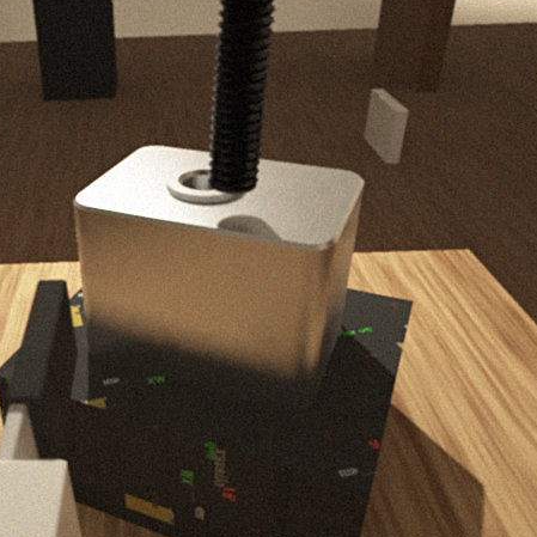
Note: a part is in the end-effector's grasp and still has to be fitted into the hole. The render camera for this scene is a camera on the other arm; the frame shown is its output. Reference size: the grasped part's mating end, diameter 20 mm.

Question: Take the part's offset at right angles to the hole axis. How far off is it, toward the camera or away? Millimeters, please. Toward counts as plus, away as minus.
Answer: +25 mm
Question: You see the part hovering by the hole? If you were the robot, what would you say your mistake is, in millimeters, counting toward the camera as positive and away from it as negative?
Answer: +25 mm
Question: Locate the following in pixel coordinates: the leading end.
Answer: (232, 185)
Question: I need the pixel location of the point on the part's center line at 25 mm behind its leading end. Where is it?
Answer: (237, 122)
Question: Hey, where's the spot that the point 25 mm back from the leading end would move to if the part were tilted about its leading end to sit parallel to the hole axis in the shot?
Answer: (234, 122)
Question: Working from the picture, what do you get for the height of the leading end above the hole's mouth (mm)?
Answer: 8
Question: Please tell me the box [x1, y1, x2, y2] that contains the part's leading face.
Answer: [209, 176, 255, 194]
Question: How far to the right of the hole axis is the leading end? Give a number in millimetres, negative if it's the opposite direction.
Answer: 11
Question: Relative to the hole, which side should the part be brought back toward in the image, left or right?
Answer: Left
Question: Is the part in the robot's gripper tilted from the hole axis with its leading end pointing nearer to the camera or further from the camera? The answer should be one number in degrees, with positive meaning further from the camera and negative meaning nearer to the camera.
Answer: -1
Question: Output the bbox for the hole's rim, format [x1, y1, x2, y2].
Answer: [181, 170, 228, 188]
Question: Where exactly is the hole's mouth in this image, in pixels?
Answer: (205, 179)
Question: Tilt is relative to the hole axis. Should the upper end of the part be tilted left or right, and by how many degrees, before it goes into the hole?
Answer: Left, 2 degrees
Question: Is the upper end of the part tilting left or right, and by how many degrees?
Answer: Right, 2 degrees
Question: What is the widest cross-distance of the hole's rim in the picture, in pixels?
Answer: 47
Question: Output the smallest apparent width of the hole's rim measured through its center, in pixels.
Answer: 18
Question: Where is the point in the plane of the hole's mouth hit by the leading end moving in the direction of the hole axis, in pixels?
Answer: (231, 203)
